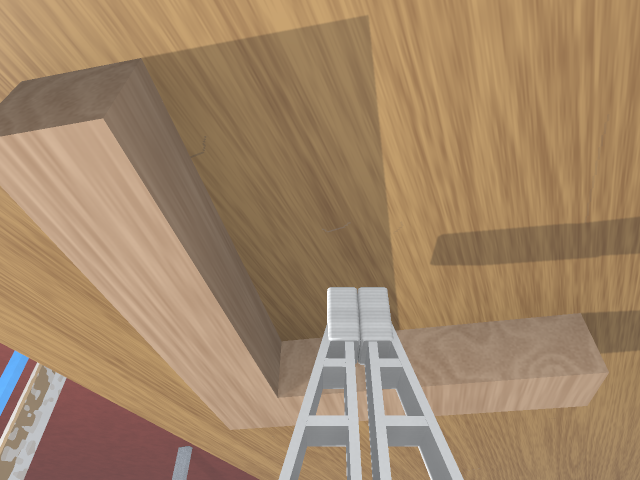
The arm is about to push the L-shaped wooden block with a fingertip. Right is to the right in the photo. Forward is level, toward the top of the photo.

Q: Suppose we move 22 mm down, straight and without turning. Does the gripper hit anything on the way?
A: Yes.

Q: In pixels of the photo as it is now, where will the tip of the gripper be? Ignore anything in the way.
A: (352, 243)

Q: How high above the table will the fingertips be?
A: -7 mm

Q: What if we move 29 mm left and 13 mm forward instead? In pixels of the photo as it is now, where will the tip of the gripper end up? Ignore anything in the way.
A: (249, 271)
